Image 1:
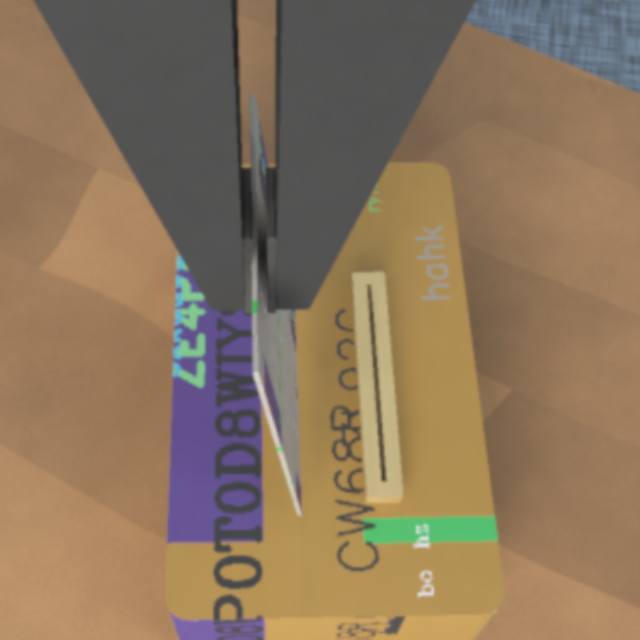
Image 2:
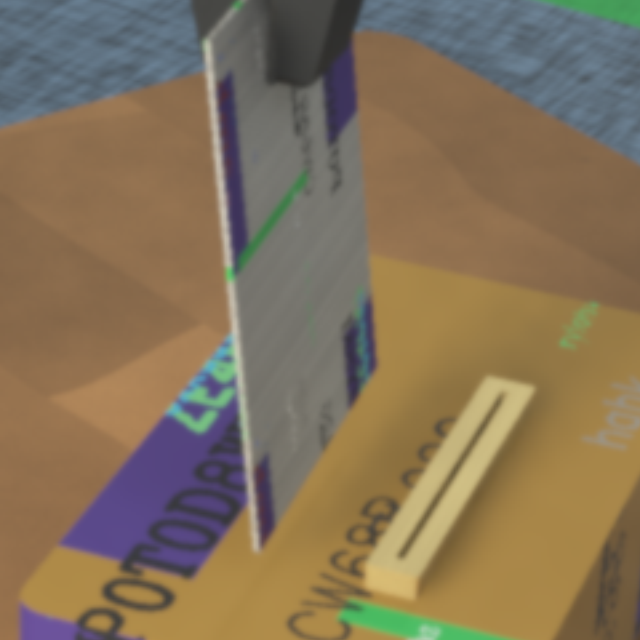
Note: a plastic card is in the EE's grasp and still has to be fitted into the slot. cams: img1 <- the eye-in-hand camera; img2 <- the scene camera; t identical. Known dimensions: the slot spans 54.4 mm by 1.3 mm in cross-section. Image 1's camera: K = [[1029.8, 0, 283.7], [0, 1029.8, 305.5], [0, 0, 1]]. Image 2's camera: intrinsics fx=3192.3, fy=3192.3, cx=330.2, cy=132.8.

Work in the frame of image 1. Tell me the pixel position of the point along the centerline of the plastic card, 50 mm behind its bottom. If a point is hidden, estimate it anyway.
[275, 316]
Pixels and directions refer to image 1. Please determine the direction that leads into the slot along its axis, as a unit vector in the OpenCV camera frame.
[-0.01, 0.50, 0.86]
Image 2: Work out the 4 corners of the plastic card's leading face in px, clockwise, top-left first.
[369, 371], [374, 372], [263, 548], [257, 547]
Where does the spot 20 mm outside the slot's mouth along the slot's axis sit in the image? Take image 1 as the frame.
[384, 339]
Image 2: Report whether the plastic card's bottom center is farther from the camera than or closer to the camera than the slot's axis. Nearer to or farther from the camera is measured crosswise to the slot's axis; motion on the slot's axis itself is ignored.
closer
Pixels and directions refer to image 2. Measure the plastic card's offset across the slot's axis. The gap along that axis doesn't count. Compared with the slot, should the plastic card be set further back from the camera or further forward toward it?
Further back
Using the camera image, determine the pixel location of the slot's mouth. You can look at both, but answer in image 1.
[376, 377]
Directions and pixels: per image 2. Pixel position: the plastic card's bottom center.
[318, 456]
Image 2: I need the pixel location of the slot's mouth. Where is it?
[454, 471]
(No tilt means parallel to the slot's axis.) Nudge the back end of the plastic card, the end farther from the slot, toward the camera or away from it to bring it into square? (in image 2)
Away from it
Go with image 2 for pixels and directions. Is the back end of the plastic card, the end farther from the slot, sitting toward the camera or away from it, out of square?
Toward the camera
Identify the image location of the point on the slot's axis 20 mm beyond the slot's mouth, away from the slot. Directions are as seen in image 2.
[464, 361]
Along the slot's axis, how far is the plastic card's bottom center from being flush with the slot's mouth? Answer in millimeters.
2.1 mm
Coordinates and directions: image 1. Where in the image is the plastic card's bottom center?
[296, 405]
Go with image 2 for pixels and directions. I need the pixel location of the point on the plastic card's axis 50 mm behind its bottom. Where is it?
[294, 177]
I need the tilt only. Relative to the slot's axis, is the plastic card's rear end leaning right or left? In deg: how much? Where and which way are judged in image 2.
left, 7°
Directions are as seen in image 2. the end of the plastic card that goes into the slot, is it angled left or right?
right
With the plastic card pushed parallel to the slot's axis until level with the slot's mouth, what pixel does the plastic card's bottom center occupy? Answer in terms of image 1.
[296, 408]
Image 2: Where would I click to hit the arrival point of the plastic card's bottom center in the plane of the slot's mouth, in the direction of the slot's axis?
[317, 467]
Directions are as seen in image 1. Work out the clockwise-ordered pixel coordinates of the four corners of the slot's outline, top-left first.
[367, 287], [371, 287], [386, 477], [381, 477]
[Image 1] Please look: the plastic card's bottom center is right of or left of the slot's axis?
left
